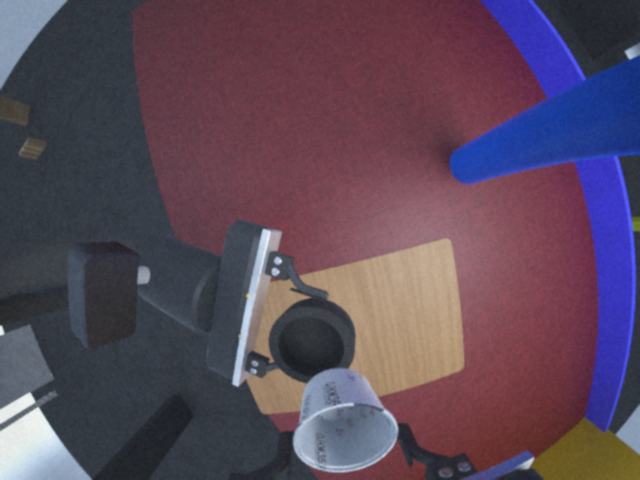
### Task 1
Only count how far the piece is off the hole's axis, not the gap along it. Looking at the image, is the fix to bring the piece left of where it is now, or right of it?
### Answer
The fix is to bring it left.

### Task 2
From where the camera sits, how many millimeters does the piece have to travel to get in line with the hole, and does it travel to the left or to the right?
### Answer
24 mm, to the left

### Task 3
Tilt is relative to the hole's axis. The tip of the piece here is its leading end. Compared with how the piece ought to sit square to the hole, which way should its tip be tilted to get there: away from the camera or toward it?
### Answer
Toward it

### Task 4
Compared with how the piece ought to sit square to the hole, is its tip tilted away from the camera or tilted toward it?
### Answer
Away from the camera

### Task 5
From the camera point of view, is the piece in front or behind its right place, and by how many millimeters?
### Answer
Behind, 14 mm

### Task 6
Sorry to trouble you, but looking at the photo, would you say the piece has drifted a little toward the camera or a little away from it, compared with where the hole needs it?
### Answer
away

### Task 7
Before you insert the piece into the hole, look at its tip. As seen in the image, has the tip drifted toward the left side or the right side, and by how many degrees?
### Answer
The left side, 11 degrees
